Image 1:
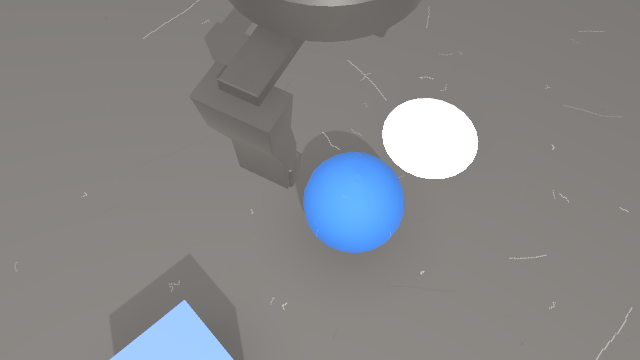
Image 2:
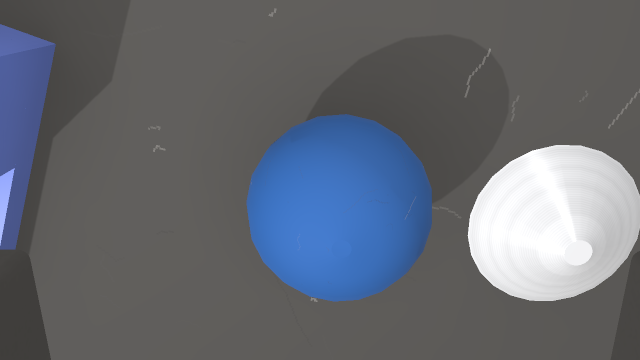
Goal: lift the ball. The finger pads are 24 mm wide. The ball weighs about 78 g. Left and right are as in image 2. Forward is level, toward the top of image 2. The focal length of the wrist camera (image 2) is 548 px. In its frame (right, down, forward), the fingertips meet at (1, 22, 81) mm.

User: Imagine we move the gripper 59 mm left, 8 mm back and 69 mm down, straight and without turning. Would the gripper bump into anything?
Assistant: No
